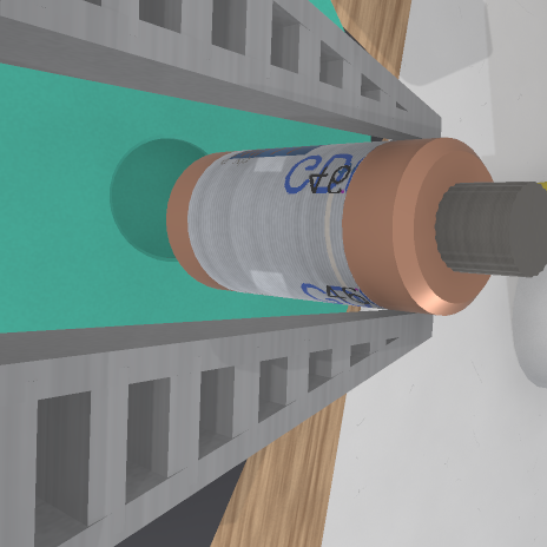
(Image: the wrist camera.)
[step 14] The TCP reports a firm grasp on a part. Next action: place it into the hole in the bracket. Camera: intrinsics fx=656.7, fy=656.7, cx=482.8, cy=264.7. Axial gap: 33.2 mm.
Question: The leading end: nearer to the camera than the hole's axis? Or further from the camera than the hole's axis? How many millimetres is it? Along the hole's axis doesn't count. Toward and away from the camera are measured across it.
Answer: 8 mm nearer
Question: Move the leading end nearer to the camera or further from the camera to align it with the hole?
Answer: further
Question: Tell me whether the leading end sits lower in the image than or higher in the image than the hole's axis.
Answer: lower
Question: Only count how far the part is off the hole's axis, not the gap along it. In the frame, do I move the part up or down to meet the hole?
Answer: up
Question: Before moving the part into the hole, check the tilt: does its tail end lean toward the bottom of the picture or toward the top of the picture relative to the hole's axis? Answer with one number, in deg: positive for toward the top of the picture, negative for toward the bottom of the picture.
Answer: 1
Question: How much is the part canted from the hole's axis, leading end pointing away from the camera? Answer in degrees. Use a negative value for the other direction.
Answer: -4
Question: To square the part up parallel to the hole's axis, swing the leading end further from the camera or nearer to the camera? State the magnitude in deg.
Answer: 4° further
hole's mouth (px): (176, 198)
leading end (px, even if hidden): (224, 221)
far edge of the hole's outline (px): (230, 202)
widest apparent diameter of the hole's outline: 121 px
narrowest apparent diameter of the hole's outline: 115 px
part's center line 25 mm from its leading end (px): (314, 223)
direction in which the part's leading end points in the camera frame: [-0.84, -0.05, 0.54]
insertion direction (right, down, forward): [-0.79, -0.08, 0.60]
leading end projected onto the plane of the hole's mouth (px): (142, 215)
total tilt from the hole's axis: 4°
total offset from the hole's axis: 9 mm
